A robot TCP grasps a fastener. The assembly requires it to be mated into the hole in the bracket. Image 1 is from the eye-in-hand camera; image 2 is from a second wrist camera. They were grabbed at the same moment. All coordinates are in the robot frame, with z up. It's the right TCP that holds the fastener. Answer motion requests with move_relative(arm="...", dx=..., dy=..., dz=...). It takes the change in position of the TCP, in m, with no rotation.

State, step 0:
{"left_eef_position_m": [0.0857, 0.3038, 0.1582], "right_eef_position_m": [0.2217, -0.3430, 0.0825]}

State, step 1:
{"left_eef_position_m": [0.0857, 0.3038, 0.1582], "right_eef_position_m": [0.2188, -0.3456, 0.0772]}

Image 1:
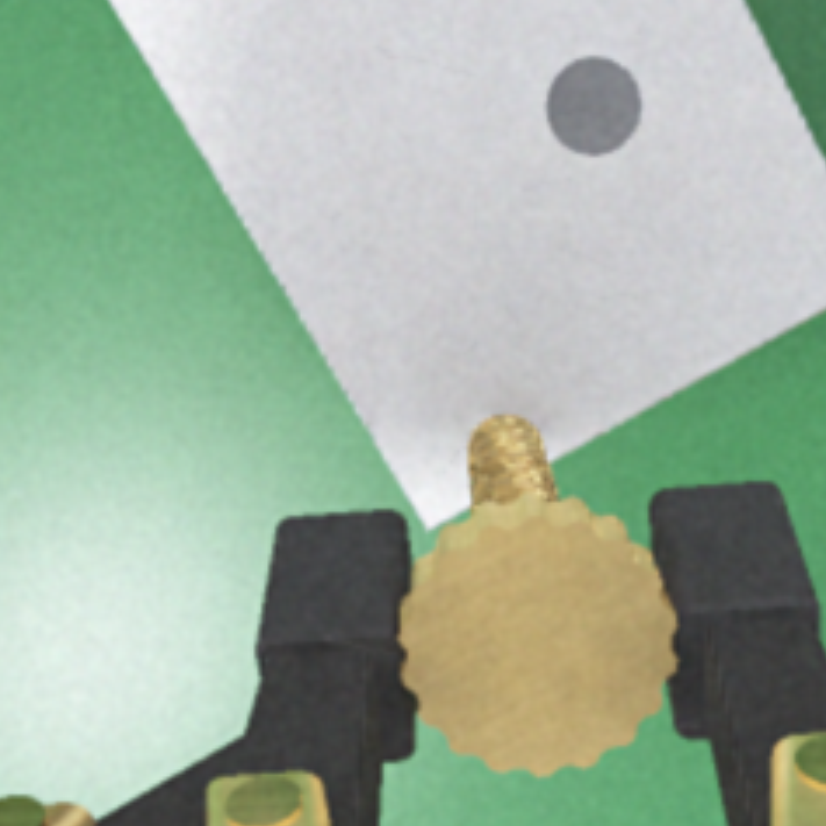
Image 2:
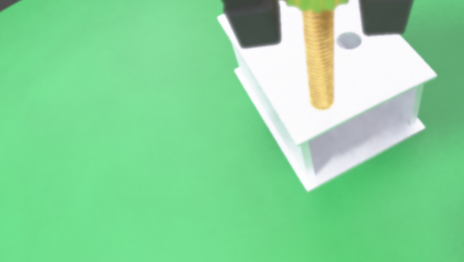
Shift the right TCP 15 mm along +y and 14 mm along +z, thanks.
move_relative(arm="right", dx=0.0000, dy=0.0150, dz=0.0140)
